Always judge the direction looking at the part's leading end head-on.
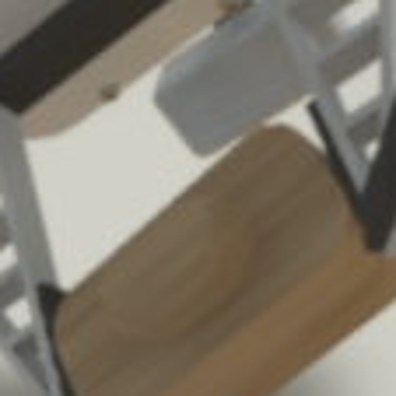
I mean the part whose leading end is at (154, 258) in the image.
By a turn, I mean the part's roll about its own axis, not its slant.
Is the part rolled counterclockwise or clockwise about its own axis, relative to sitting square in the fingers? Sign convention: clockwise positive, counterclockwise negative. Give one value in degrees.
-9
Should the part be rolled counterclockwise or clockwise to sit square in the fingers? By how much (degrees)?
Clockwise, 9 degrees
